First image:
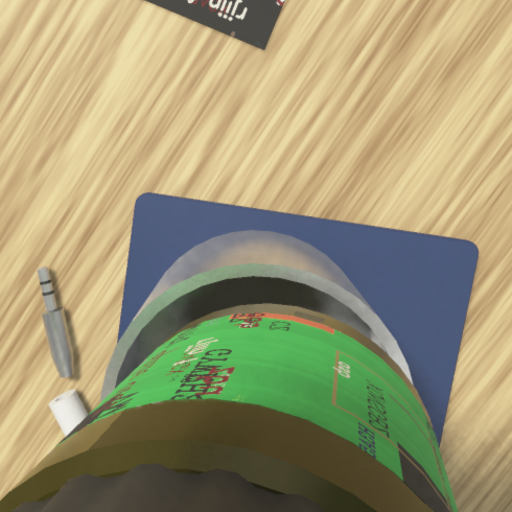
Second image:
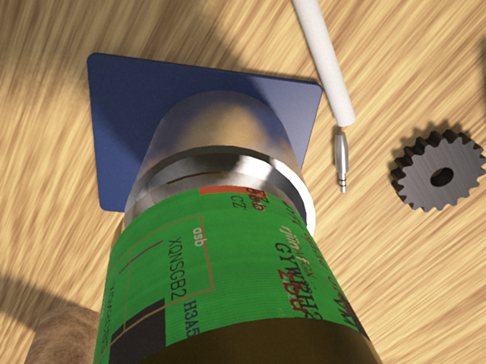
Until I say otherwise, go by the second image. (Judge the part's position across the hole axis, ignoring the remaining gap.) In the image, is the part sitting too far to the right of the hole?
No
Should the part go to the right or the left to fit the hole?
It should go to the right.
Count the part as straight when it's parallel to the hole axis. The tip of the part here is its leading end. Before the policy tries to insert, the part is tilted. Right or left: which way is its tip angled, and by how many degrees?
Left, 9 degrees
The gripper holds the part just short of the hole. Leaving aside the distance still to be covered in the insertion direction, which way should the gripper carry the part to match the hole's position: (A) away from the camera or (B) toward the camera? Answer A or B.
A
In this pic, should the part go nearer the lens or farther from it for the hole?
Farther
